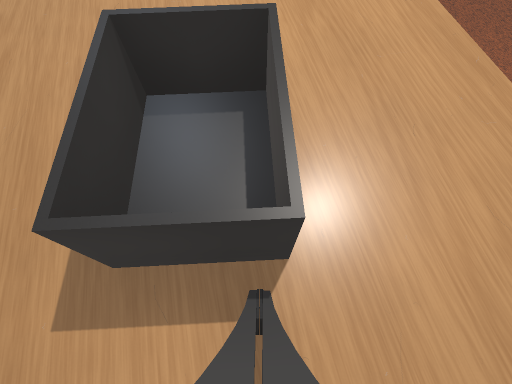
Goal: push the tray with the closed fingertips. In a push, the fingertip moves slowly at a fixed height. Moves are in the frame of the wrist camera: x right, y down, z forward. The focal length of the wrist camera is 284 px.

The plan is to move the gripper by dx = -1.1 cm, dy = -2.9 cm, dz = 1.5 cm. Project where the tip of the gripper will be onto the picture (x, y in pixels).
(236, 224)

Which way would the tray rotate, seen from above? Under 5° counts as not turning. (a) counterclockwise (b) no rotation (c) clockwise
b

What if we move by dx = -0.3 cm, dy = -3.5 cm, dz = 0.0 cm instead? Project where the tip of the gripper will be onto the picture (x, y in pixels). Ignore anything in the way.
(253, 215)
